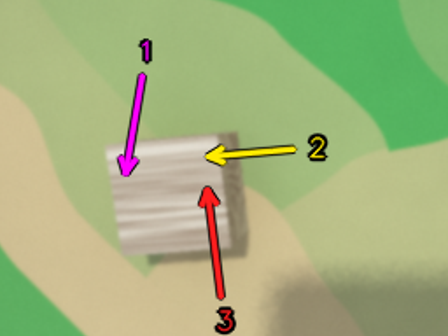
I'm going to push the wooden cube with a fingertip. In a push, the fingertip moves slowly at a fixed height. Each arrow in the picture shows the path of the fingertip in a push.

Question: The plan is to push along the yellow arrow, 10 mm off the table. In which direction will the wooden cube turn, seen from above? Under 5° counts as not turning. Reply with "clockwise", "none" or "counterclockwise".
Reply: counterclockwise
